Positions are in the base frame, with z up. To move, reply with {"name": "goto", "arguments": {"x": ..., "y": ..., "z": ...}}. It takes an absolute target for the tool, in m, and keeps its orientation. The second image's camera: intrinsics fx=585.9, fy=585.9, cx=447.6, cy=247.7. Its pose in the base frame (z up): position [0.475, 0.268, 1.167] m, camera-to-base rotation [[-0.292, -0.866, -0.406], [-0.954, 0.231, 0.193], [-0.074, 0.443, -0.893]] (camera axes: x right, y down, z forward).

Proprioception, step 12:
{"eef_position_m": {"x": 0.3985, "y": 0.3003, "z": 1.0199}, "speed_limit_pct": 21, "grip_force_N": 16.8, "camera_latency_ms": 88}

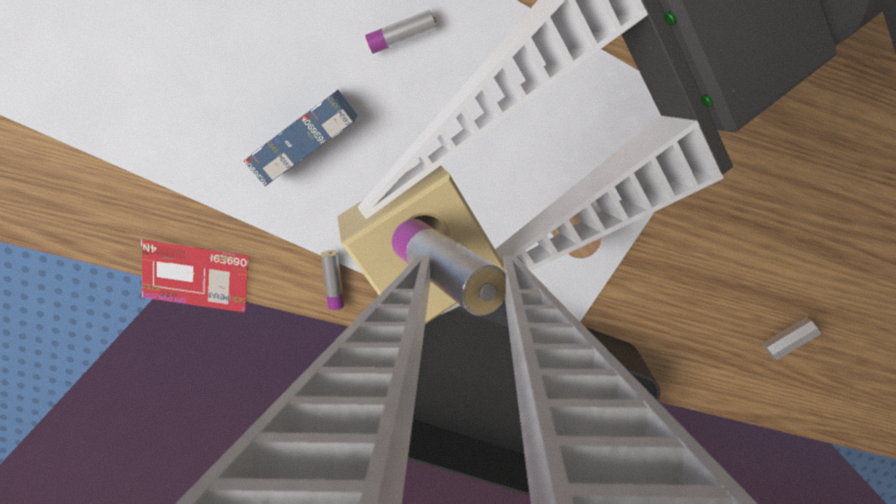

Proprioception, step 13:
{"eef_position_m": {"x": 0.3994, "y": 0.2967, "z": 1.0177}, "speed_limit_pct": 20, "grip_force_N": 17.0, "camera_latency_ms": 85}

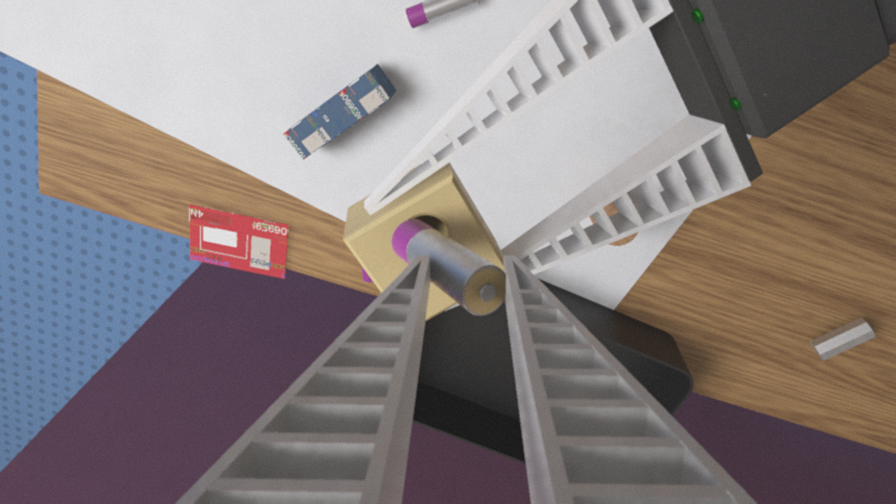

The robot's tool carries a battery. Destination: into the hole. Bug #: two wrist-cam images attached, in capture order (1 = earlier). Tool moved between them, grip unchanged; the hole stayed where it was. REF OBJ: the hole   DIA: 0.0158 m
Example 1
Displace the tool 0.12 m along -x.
{"name": "goto", "arguments": {"x": 0.2794, "y": 0.2967, "z": 1.0177}}
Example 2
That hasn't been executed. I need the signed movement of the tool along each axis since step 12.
{"x": 0.0009, "y": -0.0036, "z": -0.0022}
